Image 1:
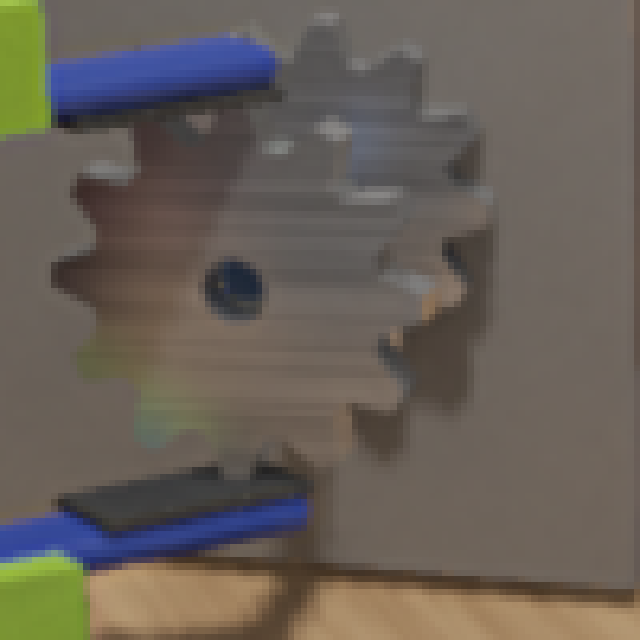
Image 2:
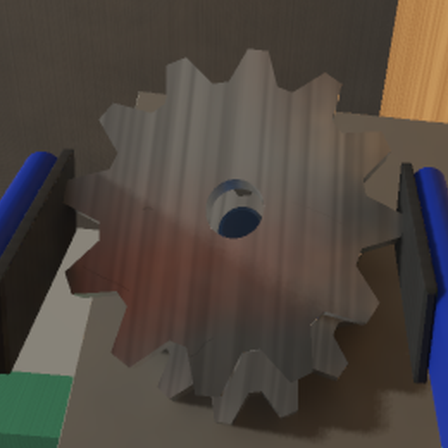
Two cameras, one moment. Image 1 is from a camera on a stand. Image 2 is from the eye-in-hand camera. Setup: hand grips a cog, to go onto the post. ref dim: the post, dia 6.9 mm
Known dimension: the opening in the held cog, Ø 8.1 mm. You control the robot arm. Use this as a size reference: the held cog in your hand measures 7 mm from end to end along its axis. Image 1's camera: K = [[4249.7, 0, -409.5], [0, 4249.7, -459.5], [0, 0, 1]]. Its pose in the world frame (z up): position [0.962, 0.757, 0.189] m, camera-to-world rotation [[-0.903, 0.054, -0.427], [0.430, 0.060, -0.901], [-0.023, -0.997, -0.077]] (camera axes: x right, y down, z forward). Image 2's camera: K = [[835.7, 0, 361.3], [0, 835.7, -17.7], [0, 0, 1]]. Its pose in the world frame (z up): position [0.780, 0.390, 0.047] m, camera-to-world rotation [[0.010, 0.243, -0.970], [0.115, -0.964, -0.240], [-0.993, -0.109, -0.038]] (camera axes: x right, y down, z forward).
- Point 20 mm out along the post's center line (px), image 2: (236, 188)
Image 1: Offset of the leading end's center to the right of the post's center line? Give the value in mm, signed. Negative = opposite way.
1.0
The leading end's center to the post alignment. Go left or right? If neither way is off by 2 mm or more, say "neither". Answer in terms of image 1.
neither
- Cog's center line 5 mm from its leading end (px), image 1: (239, 287)
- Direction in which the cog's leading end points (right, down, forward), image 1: [0.44, -0.08, 0.90]
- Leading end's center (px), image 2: (237, 216)
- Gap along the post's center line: 2.8 mm
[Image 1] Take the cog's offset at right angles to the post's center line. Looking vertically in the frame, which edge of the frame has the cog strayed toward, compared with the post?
The top edge
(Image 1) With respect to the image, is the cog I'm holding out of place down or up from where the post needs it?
up
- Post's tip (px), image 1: (247, 277)
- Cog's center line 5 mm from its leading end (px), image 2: (235, 210)
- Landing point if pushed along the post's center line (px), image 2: (238, 221)
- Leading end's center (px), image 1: (251, 278)
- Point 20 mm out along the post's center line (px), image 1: (215, 317)
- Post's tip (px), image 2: (241, 228)
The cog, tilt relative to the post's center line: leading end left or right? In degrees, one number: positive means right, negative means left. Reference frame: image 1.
6
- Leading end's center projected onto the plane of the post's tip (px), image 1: (255, 272)
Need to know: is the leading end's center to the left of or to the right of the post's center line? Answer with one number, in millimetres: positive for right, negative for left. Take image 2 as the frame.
-0.5
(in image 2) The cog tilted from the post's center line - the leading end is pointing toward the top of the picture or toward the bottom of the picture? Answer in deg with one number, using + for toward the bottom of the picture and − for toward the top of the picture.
-6
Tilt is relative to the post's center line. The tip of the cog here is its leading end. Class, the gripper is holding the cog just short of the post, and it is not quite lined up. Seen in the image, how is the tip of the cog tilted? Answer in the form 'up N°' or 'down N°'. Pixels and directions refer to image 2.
up 6°
